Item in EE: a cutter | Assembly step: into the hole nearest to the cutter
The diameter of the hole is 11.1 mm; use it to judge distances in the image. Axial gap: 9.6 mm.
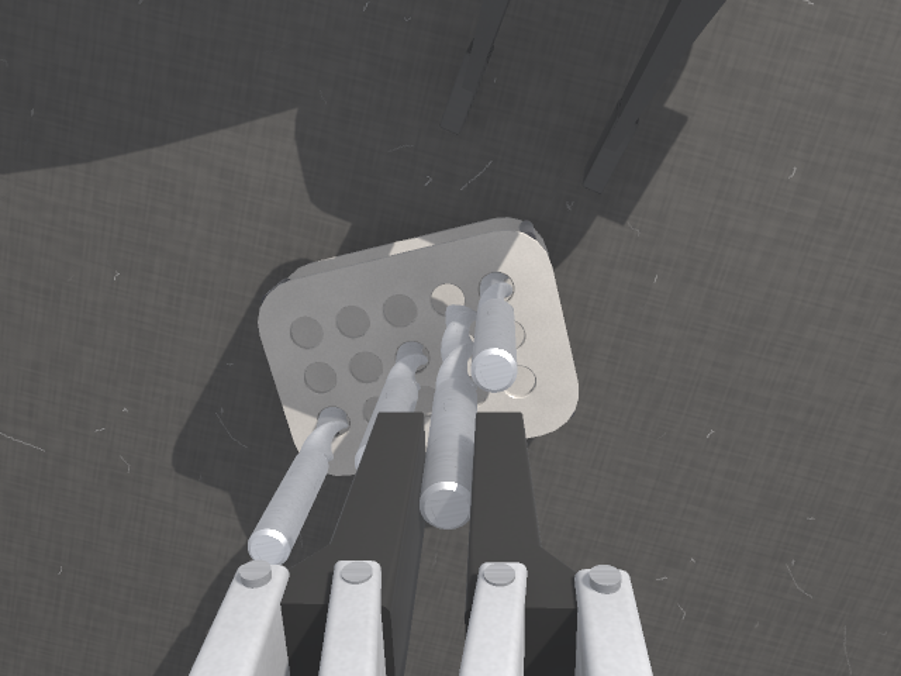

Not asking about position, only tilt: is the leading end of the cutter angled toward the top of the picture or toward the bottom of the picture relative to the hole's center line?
up
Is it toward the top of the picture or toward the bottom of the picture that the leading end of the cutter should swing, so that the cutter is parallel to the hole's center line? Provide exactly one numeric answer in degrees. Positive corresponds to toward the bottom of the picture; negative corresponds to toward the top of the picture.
5
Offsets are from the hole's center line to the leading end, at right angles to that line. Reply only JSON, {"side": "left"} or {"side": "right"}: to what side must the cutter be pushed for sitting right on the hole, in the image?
{"side": "left"}
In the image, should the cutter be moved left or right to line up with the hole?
Left
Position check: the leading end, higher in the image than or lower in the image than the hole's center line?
lower
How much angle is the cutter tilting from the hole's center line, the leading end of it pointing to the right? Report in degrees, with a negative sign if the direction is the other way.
-1
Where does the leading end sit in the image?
(462, 312)
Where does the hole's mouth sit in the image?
(447, 300)
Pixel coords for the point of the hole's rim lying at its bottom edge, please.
(447, 317)
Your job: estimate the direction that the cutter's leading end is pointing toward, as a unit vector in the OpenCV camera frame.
[0.05, -0.35, 0.93]
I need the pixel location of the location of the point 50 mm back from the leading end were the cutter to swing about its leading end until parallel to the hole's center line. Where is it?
(453, 361)
